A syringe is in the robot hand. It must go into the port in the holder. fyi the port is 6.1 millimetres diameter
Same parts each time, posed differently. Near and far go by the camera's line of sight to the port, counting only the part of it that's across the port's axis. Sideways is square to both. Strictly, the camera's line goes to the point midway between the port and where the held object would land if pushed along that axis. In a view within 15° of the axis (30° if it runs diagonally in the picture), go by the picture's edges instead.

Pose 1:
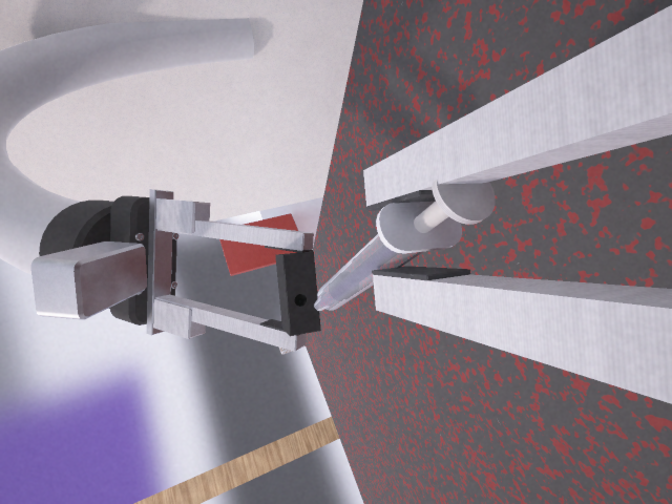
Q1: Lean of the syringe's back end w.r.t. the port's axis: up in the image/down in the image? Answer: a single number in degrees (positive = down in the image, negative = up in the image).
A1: -17

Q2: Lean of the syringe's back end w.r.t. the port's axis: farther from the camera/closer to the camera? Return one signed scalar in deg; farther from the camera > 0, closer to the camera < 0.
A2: -10

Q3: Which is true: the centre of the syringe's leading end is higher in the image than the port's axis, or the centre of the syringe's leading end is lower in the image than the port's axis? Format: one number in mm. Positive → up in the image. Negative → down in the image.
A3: 1

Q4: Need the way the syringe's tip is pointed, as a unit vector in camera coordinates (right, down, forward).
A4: [-0.31, 0.34, 0.89]

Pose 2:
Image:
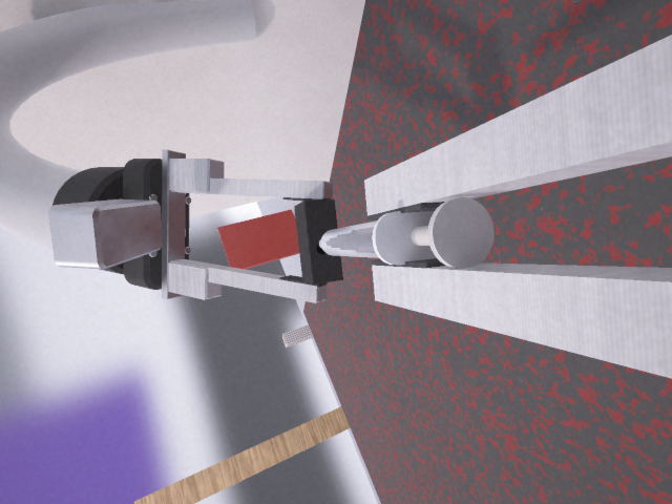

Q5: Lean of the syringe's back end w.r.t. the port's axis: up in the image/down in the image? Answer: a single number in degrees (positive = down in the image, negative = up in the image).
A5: 1

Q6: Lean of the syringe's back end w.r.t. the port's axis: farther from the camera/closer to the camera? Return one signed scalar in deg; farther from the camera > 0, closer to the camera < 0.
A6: -4

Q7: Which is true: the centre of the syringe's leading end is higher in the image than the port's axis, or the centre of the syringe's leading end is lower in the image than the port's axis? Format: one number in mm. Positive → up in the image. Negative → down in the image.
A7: 2

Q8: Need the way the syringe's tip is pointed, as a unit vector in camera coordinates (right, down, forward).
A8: [-0.28, -0.01, 0.96]

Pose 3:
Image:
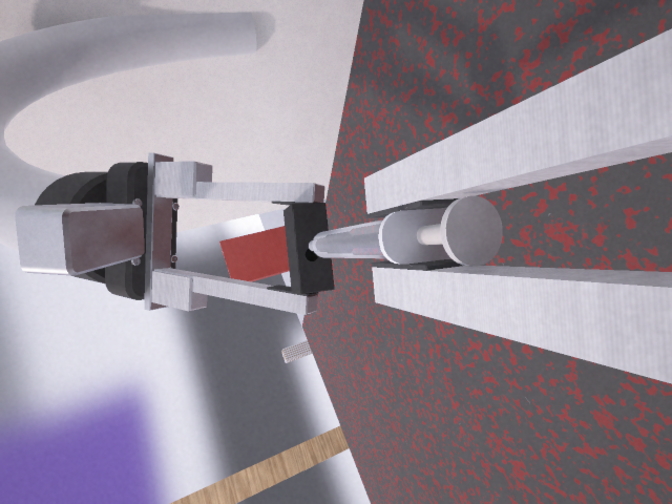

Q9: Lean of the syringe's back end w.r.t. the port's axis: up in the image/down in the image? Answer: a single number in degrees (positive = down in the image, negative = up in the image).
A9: 2

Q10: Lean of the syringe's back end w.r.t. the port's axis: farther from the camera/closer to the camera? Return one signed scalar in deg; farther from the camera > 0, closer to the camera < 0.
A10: 0

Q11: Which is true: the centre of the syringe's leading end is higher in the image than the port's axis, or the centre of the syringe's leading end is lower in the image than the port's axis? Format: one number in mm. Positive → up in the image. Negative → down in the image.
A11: 4

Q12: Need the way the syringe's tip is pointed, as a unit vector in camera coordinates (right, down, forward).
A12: [-0.34, 0.01, 0.94]

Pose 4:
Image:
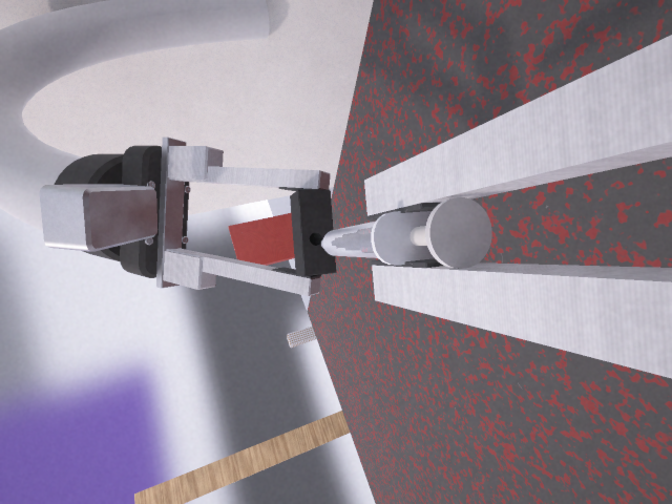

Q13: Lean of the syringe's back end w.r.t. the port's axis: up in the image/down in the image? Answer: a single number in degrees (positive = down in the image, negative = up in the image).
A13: 0

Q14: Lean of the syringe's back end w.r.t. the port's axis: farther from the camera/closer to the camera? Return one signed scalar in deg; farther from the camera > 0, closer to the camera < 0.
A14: -3

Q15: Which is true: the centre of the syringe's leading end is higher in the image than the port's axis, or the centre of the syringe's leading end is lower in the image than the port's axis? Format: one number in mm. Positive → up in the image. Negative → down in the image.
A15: -3

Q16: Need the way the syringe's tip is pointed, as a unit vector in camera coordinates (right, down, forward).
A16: [-0.26, 0.00, 0.96]

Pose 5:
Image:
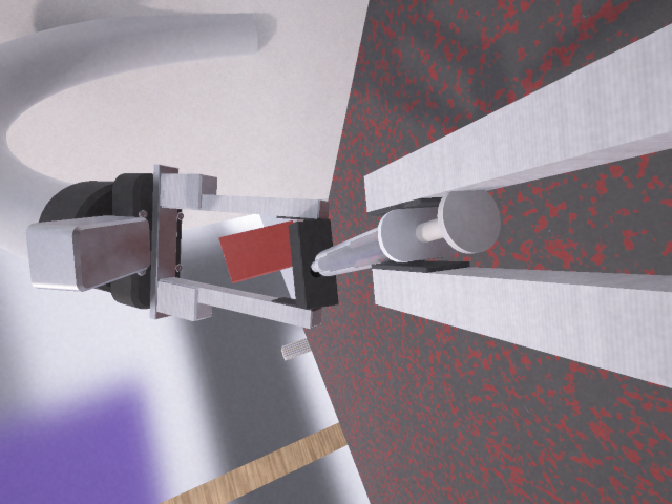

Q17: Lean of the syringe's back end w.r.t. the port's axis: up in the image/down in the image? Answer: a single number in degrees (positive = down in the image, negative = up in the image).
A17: -5

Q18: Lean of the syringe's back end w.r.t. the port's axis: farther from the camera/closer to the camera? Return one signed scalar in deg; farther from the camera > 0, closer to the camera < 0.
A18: -1

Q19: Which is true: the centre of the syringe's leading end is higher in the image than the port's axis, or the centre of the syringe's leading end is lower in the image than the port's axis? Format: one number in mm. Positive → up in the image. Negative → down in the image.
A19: 2

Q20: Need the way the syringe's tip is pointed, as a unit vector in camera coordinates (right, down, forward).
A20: [-0.33, 0.12, 0.94]

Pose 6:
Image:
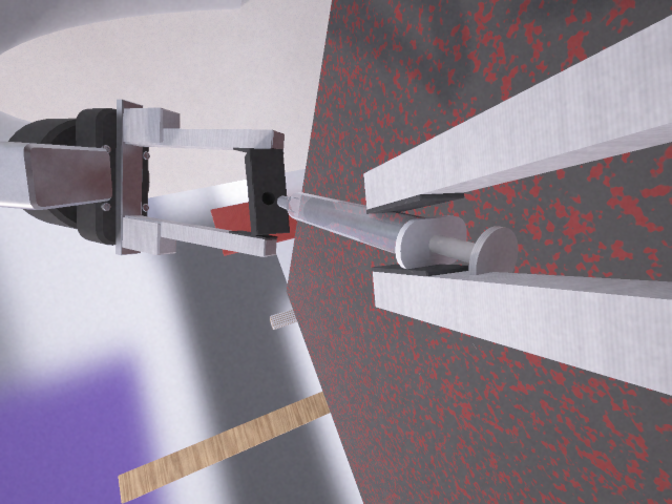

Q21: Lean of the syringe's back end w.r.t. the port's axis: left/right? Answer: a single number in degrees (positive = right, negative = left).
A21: 11

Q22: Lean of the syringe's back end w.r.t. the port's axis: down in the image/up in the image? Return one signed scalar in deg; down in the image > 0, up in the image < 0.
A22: 11

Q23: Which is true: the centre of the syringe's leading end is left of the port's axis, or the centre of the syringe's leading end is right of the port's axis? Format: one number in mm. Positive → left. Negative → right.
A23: -2

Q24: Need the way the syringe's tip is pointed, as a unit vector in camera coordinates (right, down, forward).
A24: [-0.53, -0.23, 0.82]

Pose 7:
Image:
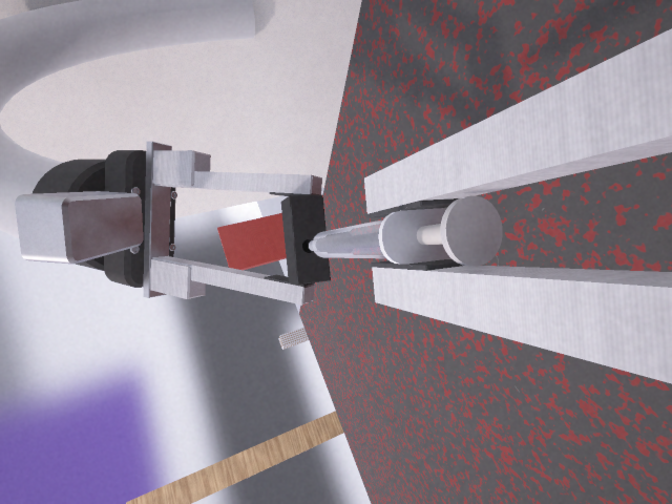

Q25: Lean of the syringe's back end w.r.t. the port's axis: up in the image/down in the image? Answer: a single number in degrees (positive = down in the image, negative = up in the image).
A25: 0

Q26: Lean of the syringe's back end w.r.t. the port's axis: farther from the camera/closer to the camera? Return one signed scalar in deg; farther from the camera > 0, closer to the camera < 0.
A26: 0

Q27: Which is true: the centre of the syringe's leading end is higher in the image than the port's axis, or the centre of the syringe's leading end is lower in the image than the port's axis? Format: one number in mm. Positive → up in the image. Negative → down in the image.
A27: 0

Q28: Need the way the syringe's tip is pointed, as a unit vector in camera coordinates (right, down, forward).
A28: [-0.34, 0.01, 0.94]

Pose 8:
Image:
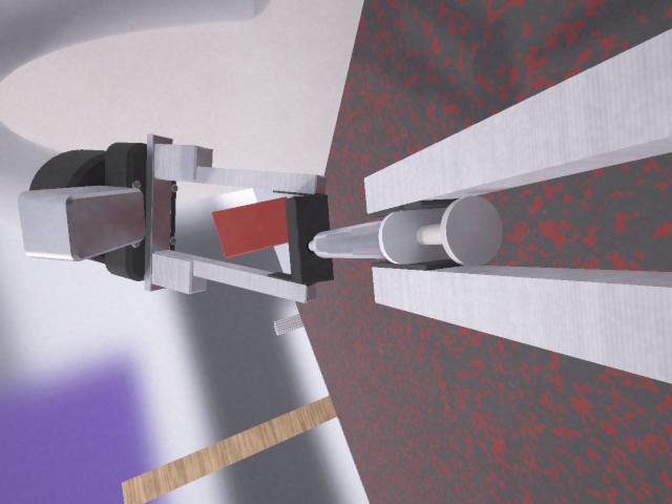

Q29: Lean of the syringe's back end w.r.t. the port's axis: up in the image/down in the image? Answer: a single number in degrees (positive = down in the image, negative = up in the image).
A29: -2

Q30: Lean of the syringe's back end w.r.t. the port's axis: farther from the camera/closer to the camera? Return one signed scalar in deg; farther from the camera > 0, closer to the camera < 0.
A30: -1

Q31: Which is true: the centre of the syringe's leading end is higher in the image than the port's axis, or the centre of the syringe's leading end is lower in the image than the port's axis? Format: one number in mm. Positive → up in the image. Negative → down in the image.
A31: 0

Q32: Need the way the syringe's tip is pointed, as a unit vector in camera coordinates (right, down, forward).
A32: [-0.34, 0.01, 0.94]
